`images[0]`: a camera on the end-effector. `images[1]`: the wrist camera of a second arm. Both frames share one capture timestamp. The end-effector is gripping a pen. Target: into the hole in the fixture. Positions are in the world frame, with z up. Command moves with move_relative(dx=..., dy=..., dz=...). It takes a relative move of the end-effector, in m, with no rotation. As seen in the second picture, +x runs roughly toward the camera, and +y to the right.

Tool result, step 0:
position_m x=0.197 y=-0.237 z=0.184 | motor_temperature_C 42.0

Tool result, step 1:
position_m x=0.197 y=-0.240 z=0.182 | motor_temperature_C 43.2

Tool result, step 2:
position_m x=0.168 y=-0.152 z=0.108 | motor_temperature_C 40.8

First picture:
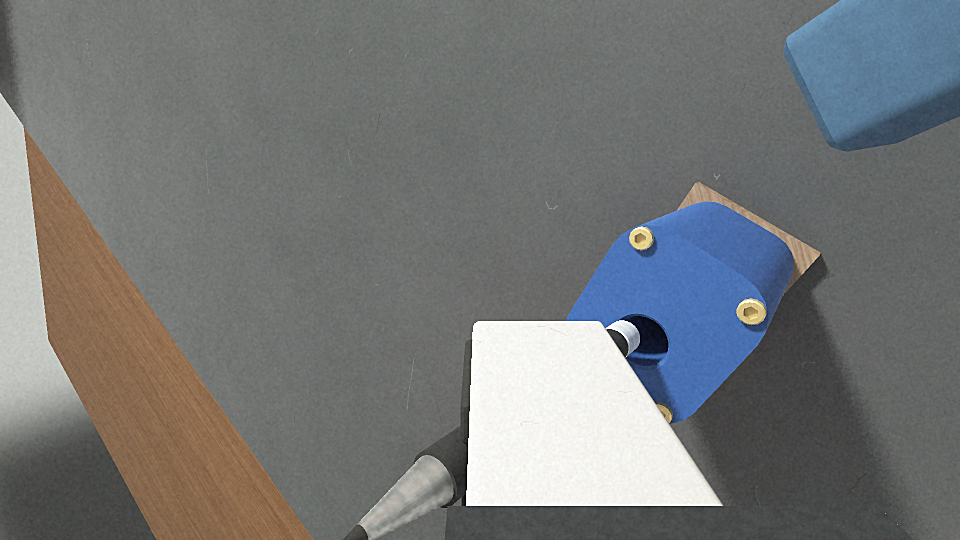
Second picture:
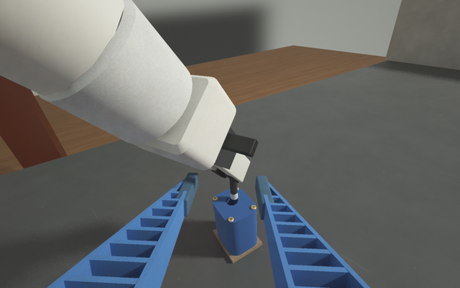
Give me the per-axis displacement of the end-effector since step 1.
x=-0.029 y=0.088 z=-0.074
